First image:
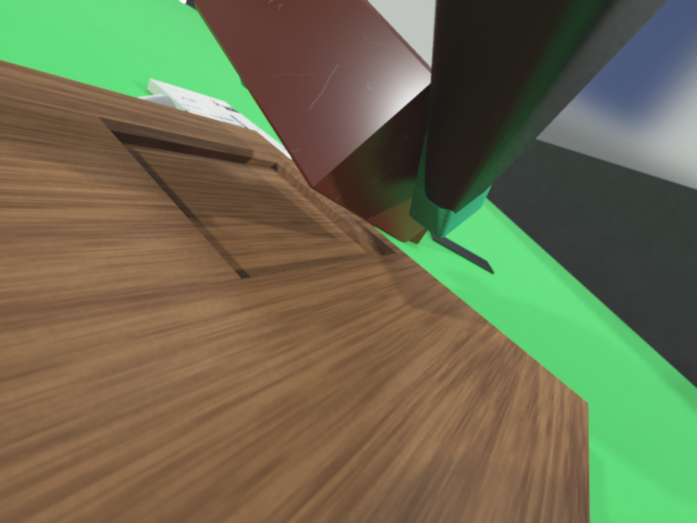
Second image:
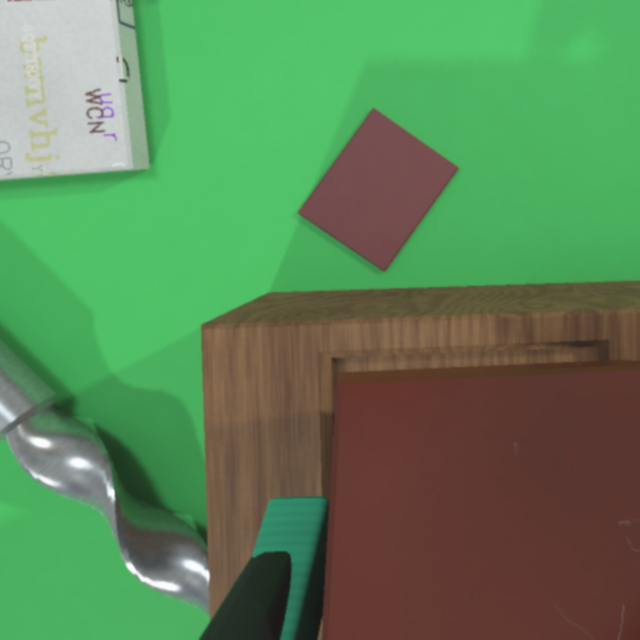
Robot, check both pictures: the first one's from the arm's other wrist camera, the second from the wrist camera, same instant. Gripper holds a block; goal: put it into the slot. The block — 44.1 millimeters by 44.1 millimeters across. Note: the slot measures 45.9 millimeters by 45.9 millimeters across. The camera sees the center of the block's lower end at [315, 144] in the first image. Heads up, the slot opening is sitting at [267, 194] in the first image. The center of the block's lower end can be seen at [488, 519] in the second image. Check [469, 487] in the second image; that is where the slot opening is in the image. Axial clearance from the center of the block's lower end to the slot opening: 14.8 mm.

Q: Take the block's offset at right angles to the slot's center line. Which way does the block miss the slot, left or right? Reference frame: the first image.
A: right
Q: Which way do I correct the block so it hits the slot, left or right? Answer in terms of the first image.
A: left
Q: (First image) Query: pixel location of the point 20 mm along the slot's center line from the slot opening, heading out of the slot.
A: [306, 108]
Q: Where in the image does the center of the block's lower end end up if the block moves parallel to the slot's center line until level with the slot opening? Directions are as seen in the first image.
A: [286, 204]
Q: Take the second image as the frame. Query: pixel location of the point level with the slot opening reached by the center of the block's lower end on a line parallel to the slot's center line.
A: [492, 471]
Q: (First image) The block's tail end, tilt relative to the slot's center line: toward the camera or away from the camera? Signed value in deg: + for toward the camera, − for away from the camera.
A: -1.3
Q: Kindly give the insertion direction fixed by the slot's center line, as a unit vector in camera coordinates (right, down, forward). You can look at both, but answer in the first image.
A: [-0.48, 0.78, 0.41]
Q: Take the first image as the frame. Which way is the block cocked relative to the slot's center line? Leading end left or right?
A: Left
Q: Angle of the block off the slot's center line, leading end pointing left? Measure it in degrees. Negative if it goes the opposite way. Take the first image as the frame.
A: +20.9
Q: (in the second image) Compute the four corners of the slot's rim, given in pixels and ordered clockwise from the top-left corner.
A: [328, 360], [600, 349], [603, 607], [335, 630]
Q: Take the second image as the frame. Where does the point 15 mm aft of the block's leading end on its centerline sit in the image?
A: [513, 551]
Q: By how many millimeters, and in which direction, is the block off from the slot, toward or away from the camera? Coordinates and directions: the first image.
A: 1 mm toward the camera
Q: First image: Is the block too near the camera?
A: Yes
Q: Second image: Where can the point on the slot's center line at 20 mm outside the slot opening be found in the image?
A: [458, 560]
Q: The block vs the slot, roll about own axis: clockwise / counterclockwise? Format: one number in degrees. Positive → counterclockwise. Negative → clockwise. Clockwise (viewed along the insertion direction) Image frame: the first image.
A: -2.5
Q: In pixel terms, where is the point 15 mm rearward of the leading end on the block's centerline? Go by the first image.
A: [371, 92]
